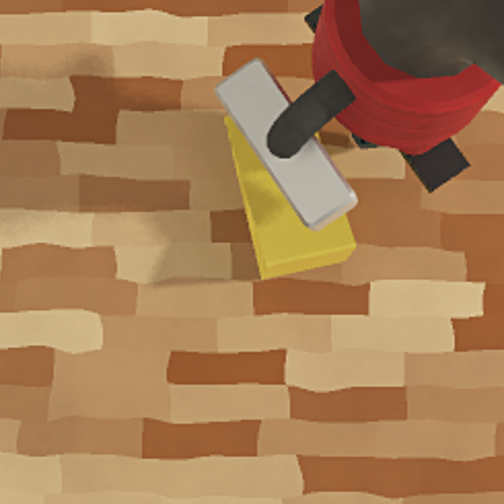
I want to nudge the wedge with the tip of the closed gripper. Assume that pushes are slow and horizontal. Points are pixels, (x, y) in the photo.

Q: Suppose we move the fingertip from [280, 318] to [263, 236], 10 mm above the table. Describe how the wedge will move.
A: It slides, and turns clockwise by about 20° (seen from above).
